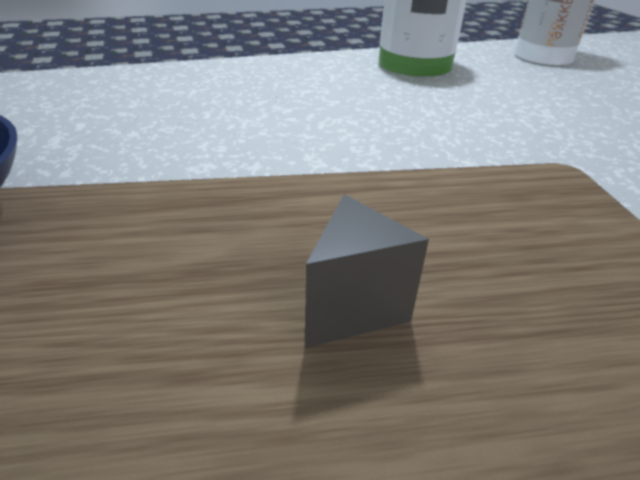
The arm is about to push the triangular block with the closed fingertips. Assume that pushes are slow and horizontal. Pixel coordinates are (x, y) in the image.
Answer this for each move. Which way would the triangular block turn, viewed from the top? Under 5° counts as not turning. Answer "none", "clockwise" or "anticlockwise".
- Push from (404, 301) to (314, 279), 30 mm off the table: clockwise
